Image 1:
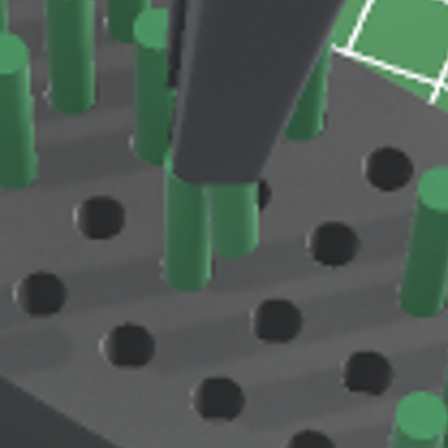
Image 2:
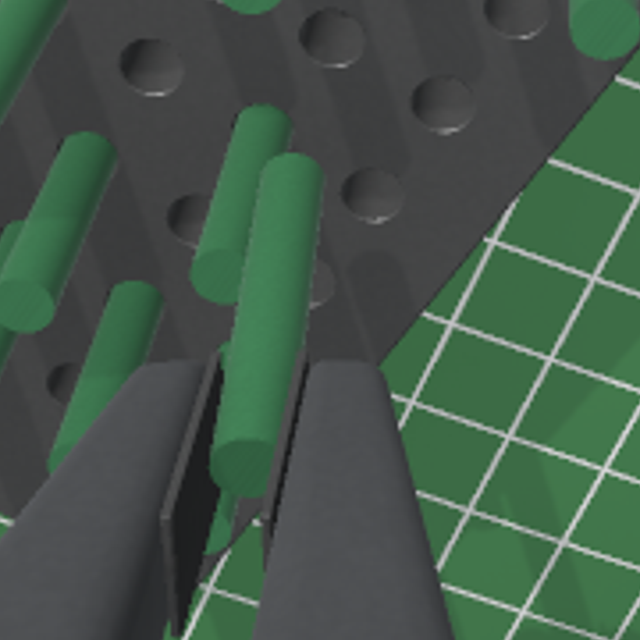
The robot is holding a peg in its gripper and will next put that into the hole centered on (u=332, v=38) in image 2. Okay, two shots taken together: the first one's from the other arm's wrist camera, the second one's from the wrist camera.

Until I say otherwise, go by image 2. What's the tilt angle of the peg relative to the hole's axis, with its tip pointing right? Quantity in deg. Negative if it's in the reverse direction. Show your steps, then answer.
Tip at x=293, y=179
20 mm back along its center line: x=264, y=370
If it were straight, that would be at x=251, y=354
The difference has a component of 15.7 px right
At about 15.11 px/mm, that's 15.7 / 15.11 = 1.0 mm
Its back end leans asin(1.0 / 20) = 3° that way, so its tip points left
Answer: -3
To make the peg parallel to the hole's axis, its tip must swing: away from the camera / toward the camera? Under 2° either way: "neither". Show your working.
If it were straight, the peg would be seen about 35° from end-on
It's seen about 39° from end-on
Its back end leans 39 - 35 = 4° away from the camera, so its tip points toward the camera
Answer: Away
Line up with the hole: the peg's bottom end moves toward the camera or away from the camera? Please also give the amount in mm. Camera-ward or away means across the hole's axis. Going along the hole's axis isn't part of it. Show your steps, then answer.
Image 2: tip at x=293, y=179, hole at x=332, y=38
Image 1: tip at x=234, y=236, hole at x=276, y=320
Let g be the gap along the axis, d the offset away from image 2's camera, and s the offset to the right in image 2
s ≈ -0.5 mm
In image 2 it looks 11.1 mm out along the axis: 0.51 g + 0.86 d = 11.1
In image 1 it looks -5.0 mm across the axis (right is positive): -0.99 d - 0.13 s = -5.0
Solving: g = 13.1 mm, d = 5.1 mm
Answer: Toward, 5.1 mm
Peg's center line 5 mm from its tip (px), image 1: x=232, y=209
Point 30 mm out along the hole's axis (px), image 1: x=291, y=153
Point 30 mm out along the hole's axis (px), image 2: x=280, y=262
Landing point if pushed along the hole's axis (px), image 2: x=314, y=88
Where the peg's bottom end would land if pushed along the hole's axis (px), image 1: x=229, y=306
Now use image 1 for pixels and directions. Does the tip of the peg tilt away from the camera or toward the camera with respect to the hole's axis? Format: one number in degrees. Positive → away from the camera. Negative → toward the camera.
2
